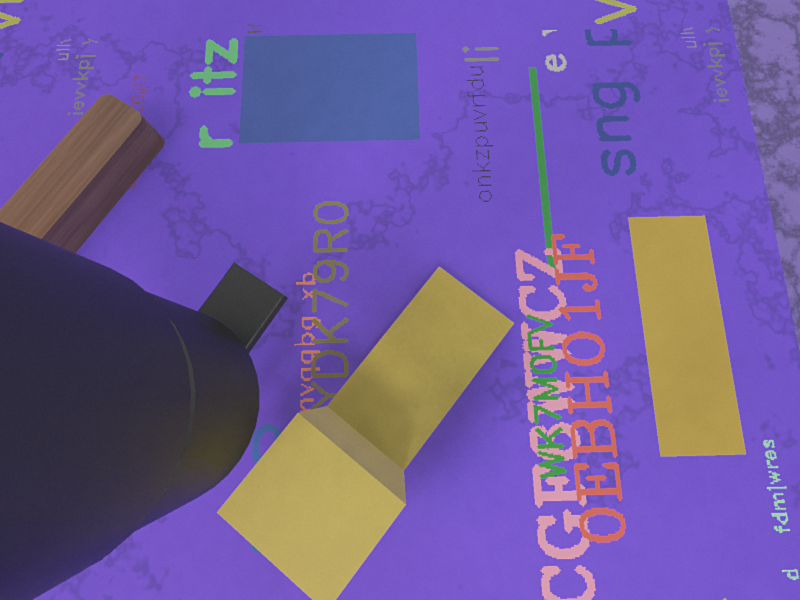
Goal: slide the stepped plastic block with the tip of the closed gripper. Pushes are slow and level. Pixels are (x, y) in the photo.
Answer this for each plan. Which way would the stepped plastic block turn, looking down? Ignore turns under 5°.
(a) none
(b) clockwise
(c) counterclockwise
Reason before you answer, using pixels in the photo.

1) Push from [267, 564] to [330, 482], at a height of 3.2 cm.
Center of mass: [356, 448]
The line of the push goes through the center of mass.
That leaves almost no lever to turn it.
Answer: a
